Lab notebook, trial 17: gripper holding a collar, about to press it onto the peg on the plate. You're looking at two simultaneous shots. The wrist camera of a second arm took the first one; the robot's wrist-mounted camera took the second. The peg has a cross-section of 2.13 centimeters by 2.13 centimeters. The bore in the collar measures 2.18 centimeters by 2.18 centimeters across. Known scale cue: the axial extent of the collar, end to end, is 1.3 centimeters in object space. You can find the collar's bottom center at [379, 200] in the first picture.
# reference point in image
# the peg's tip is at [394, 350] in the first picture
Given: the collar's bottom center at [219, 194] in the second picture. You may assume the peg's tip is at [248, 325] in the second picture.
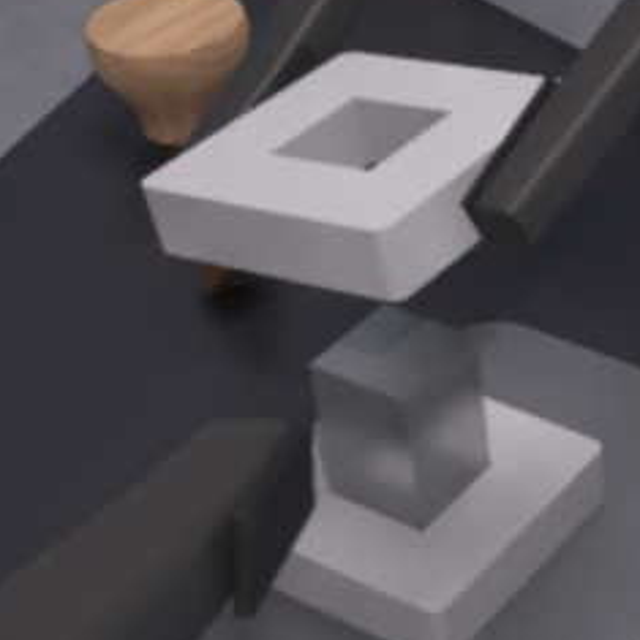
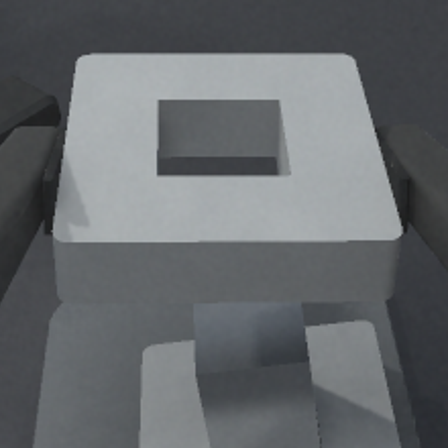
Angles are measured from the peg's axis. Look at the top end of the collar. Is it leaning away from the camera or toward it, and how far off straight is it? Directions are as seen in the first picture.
Away from the camera, 6.2 degrees
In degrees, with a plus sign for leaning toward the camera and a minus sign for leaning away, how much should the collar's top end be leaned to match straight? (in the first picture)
+6.2°
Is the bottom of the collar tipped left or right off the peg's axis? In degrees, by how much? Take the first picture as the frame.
6.1° right
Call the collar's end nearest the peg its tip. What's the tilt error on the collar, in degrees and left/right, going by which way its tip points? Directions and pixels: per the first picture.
6.1° right
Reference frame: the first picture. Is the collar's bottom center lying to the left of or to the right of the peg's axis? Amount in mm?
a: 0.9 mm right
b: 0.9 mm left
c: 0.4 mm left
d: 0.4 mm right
a
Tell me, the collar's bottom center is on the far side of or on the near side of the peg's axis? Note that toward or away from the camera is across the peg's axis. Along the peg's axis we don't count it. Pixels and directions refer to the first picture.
near side
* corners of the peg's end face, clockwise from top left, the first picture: [309, 364], [385, 303], [477, 337], [403, 401]
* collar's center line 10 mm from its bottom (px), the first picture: [365, 148]
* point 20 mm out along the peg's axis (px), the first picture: [381, 259]
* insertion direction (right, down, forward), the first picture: [0.01, 0.82, 0.57]
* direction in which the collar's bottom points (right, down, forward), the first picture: [0.14, 0.86, 0.50]
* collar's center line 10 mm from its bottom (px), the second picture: [221, 149]
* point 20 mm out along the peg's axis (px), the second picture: [235, 247]
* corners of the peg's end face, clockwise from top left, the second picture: [193, 292], [297, 279], [309, 361], [195, 374]
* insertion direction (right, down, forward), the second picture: [0.14, 0.85, 0.51]
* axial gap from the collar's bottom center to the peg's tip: 32.8 mm
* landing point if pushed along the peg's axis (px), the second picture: [241, 325]
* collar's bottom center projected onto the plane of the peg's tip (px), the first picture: [399, 353]
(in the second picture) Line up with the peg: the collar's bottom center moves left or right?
right
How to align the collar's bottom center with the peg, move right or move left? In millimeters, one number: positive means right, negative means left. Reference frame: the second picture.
1.3
